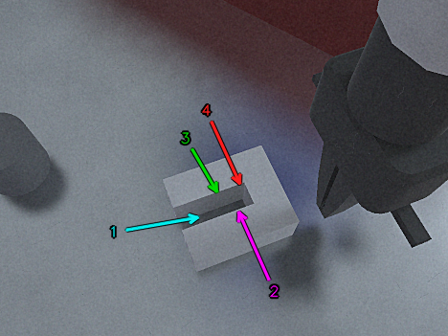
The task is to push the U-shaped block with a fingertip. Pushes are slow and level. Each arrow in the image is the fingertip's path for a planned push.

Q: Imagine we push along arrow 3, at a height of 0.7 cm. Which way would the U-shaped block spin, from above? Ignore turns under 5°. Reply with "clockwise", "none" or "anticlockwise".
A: none
